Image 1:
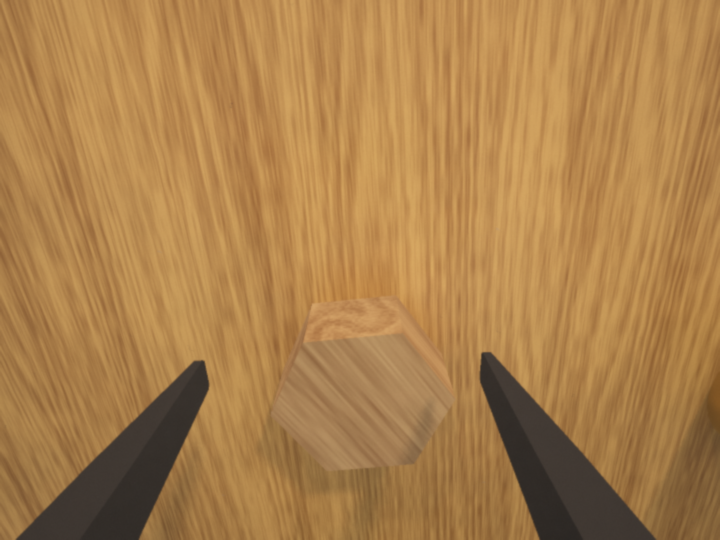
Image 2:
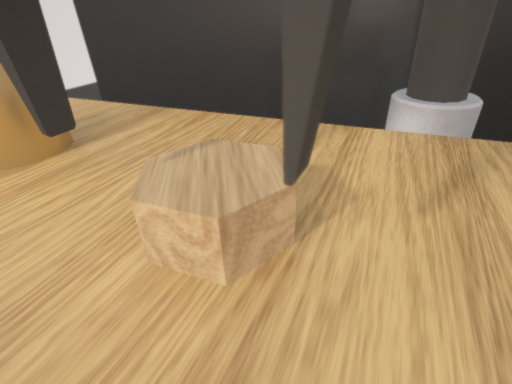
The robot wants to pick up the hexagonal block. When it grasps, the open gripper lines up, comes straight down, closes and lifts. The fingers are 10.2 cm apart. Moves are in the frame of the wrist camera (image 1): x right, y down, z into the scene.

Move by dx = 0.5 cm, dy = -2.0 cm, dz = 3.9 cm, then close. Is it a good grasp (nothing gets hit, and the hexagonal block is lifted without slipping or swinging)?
No

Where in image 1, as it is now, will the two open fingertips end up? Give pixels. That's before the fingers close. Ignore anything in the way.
[247, 309] and [466, 302]

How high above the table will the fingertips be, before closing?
2.2 cm
